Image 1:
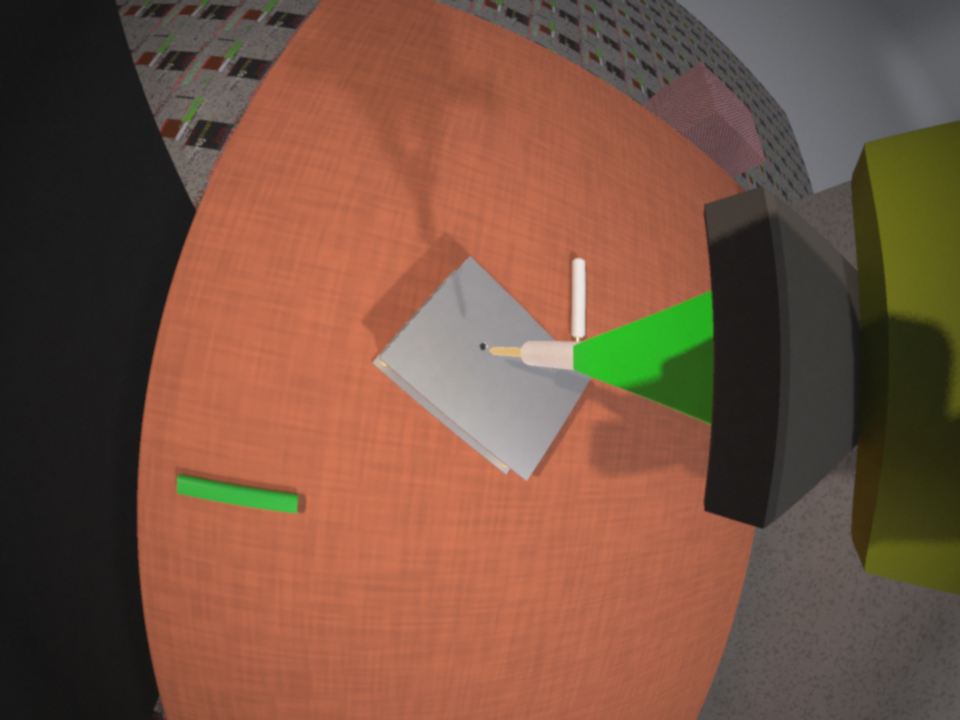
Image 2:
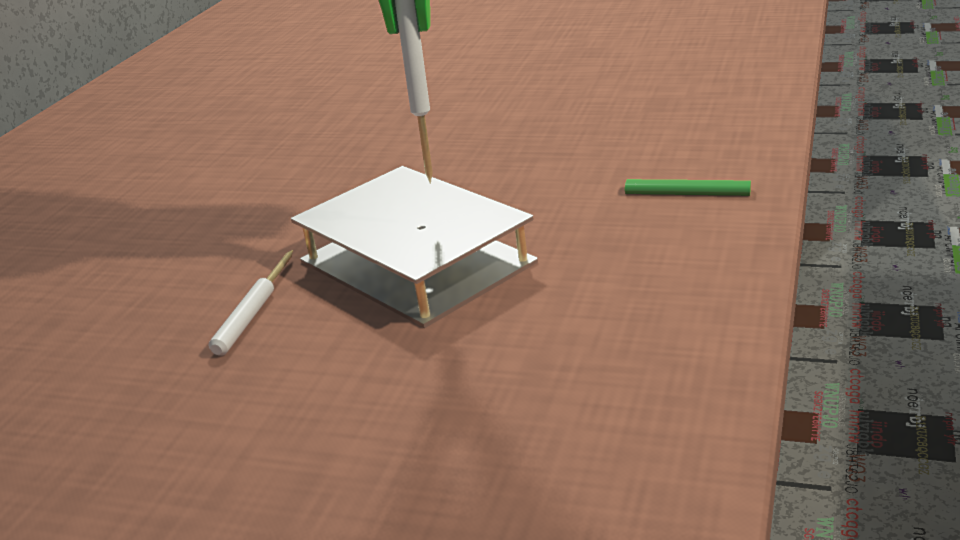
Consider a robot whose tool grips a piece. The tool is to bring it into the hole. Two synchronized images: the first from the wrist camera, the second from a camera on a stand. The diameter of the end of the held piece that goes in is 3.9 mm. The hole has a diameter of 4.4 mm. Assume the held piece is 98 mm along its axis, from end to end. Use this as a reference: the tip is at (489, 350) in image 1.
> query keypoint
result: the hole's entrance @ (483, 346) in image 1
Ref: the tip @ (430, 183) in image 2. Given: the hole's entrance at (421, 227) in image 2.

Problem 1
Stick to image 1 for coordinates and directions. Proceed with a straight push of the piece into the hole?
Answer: No. Swing the piece's rear end 8.6° toward the top of the picture, pivoting on its tip. Move the piece 3.0 mm toward the top of the picture and 8.5 mm further from the camera. Then push it straight in.
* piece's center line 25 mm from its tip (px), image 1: (514, 352)
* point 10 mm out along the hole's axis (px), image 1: (491, 343)
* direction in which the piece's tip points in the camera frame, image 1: [-0.42, -0.04, 0.91]
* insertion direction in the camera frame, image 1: [-0.41, 0.11, 0.91]
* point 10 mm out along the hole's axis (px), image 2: (418, 210)
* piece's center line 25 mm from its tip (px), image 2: (423, 136)
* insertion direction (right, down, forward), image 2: [0.12, 0.86, 0.50]
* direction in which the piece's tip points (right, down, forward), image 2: [0.11, 0.93, 0.36]
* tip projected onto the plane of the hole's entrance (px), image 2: (436, 222)
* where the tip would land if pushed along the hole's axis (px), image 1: (471, 355)

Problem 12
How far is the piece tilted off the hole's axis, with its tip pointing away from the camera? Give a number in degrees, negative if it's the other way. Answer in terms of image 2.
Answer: -8.7

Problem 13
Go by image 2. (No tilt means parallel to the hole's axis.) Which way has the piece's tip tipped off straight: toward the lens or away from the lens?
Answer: Toward the lens, by 8.7°.
